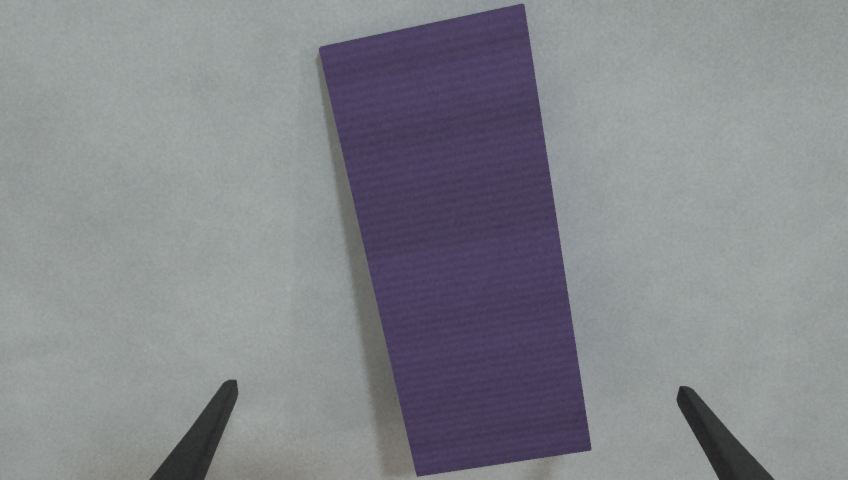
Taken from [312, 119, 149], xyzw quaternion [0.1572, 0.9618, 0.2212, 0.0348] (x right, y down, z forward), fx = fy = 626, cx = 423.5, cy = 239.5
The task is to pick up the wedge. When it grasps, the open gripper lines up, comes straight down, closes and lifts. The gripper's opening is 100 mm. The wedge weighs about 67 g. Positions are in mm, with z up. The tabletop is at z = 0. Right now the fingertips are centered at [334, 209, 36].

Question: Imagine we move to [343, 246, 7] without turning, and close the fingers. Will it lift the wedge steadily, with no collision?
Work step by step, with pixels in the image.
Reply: Open fingertips: [288, 425] and [626, 430]
Their height above the table: 7 mm
Way in: clear.
The fingers overlap it by 18 mm from their tips.
They only catch its edge, so the first finger pushes it aside.
Answer: No.

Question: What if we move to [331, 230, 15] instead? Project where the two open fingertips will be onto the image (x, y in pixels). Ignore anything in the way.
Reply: [301, 391] and [670, 397]

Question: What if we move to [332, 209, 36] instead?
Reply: [242, 385] and [683, 392]
